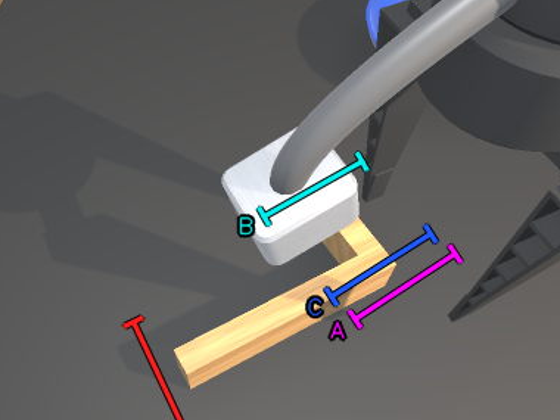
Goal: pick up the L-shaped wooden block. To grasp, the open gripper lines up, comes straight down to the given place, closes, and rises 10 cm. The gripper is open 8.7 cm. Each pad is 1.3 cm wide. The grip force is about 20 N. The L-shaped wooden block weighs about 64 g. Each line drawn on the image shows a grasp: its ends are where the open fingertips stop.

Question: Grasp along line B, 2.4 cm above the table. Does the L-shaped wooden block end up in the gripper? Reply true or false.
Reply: true
